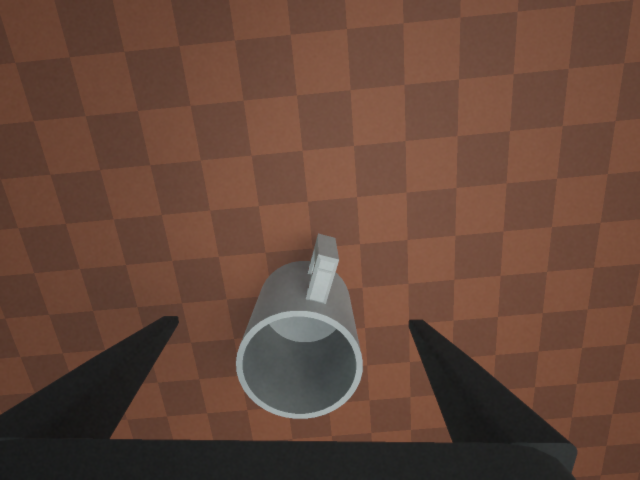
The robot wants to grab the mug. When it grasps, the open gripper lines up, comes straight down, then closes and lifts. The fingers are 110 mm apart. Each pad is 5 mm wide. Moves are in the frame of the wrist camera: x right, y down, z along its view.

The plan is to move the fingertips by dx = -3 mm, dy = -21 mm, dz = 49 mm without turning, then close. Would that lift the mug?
Yes.
